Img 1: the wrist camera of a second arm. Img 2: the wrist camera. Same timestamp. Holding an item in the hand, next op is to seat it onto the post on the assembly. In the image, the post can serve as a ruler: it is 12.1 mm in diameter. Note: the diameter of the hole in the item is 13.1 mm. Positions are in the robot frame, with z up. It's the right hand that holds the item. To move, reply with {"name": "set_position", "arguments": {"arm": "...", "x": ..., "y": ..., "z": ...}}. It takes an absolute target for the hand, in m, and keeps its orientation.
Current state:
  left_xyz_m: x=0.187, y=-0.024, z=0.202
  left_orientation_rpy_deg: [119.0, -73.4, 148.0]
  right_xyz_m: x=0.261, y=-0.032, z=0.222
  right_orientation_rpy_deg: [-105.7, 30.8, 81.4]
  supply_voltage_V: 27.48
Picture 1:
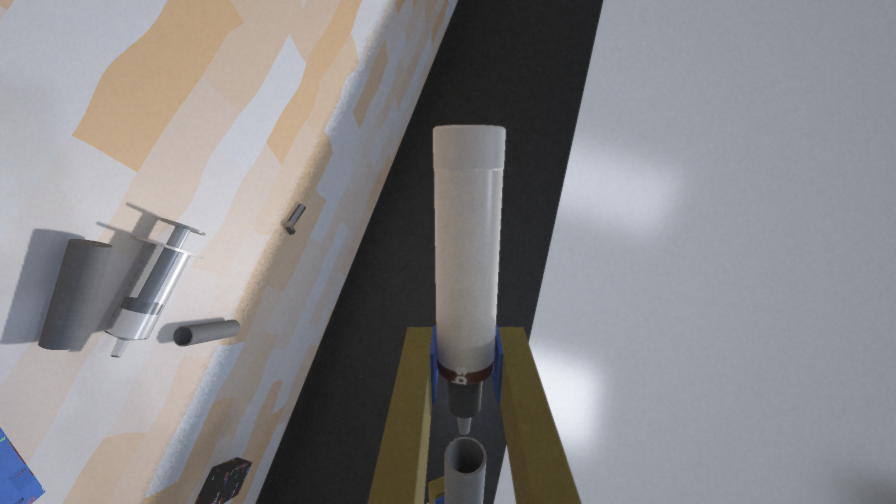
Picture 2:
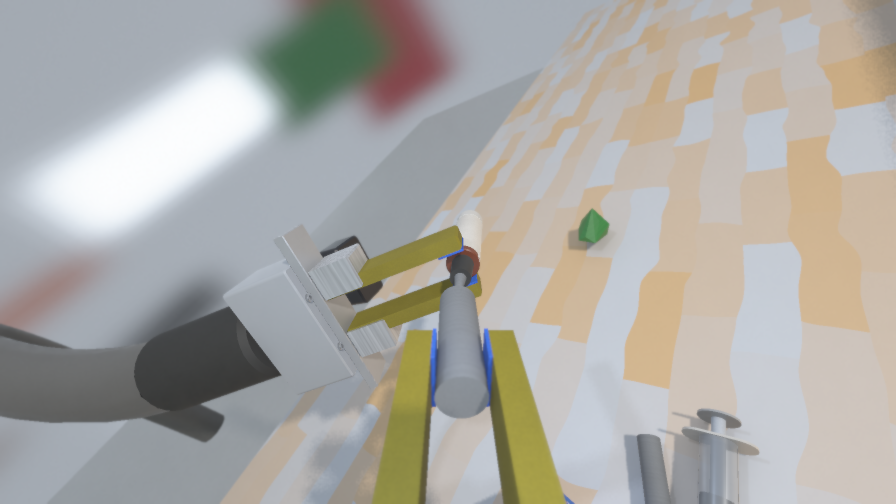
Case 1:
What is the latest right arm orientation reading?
[-105.7, 30.8, 81.4]

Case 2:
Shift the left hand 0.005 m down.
{"name": "set_position", "arguments": {"arm": "left", "x": 0.187, "y": -0.024, "z": 0.197}}
